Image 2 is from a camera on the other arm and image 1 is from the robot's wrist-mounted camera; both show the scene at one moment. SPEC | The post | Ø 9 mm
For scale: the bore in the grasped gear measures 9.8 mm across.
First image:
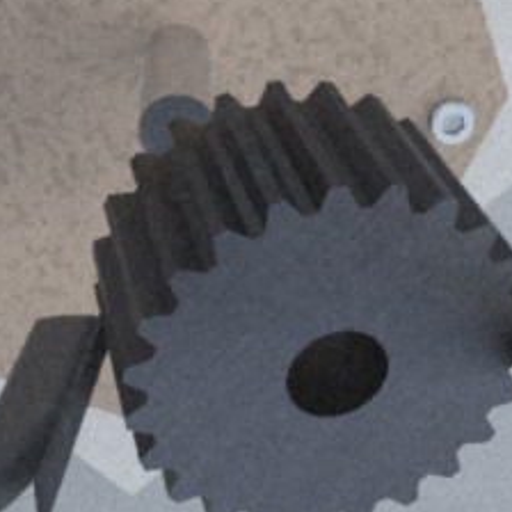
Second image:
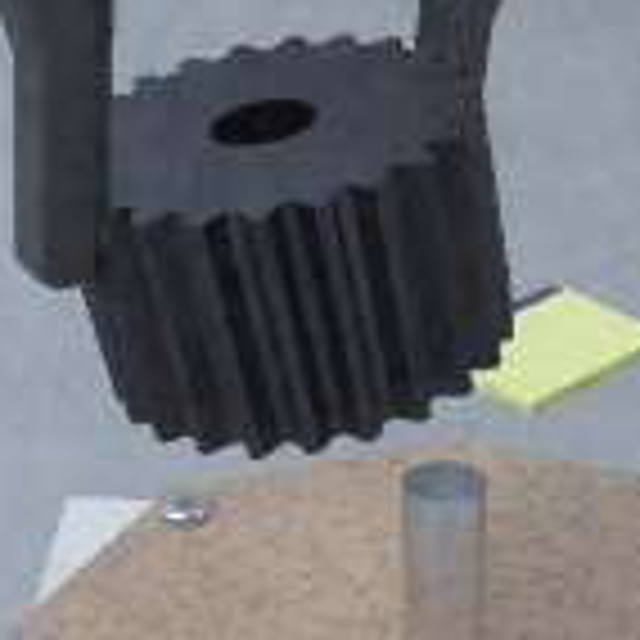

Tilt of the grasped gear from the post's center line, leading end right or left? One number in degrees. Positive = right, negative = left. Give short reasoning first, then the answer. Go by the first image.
Leading end at (278, 251)
20 mm back along its center line: (332, 362)
If it were straight, that would be at (295, 355)
The difference has a component of 36.9 px right
At about 10.91 px/mm, that's 36.9 / 10.91 = 3.4 mm
Its rear end leans asin(3.4 / 20) = 10° that way, so its leading end points left
Final answer: -10
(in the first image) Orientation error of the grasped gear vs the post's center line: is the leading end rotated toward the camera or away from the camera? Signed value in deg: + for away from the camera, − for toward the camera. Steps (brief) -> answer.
Leading end at (278, 251)
20 mm back along its center line: (332, 362)
If it were straight, that would be at (295, 355)
The difference has a component of 12.4 px away from the camera
At about 9.12 px/mm, that's 12.4 / 9.12 = 1.4 mm
Its rear end leans asin(1.4 / 20) = 4° that way, so its leading end points toward the camera
Final answer: -4
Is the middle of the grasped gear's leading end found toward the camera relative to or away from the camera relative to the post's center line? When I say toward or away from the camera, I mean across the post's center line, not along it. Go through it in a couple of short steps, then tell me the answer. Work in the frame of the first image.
The first image: leading end at (278, 251), post at (177, 131)
The second image: leading end at (314, 346), post at (444, 481)
Let g be the gap along the axis, d the offset away from the first image's camera, and s the offset to the right in the first image
s ≈ 9.8 mm
In the first image it looks 12.5 mm out along the axis: 0.39 g + 0.92 d - 0.08 s = 12.5
In the second image it looks 12.5 mm out along the axis: 0.89 g + 0.29 d - 0.35 s = 12.5
Solving: g = 15.3 mm, d = 7.9 mm
Final answer: Away
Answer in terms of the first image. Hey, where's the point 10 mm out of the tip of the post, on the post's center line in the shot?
(178, 168)
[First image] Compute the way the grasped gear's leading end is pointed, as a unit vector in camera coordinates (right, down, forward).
[-0.27, -0.52, 0.81]
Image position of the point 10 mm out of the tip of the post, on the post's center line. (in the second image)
(444, 389)
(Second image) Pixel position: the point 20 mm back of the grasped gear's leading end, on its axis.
(267, 142)
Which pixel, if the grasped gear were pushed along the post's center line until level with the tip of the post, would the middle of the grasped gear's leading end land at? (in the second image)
(321, 491)
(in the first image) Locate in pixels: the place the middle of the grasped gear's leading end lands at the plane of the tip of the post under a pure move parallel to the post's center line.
(269, 188)
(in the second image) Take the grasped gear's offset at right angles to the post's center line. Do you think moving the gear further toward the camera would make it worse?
Yes
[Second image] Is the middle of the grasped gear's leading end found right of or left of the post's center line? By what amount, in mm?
Left, 12.5 mm
